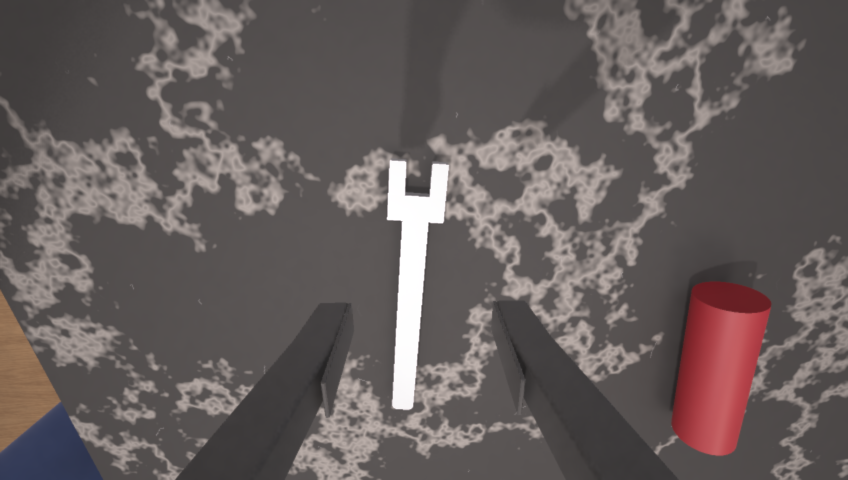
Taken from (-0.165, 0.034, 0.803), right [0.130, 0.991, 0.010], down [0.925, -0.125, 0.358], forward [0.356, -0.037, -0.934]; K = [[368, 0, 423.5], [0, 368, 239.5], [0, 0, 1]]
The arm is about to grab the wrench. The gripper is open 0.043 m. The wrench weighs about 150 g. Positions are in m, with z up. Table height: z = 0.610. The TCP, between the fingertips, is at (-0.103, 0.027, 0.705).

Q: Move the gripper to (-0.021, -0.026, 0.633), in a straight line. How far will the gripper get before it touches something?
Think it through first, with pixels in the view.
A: Path of the gripper's tip: (422, 316) to (350, 377)
Height above the table: 0.095 m to 0.023 m
Nothing is in the way.
Answer: All the way

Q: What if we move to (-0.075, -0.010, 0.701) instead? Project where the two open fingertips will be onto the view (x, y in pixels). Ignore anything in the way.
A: (267, 389) and (389, 388)

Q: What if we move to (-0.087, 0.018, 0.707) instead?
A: (334, 363) and (468, 362)
